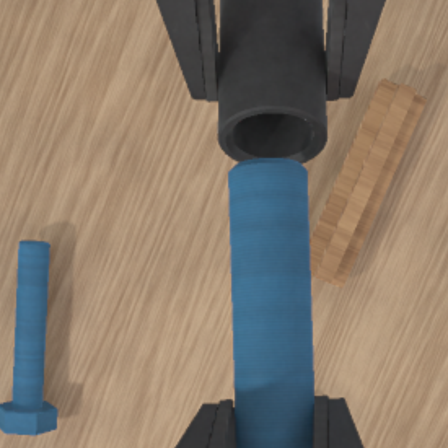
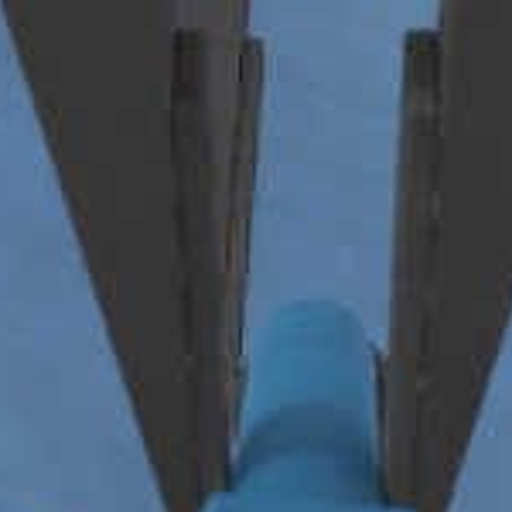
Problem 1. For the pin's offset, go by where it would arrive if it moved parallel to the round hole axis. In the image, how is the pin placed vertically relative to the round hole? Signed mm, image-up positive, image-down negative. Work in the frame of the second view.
+5 mm
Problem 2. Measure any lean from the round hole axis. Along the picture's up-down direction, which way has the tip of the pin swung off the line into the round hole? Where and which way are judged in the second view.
Upward
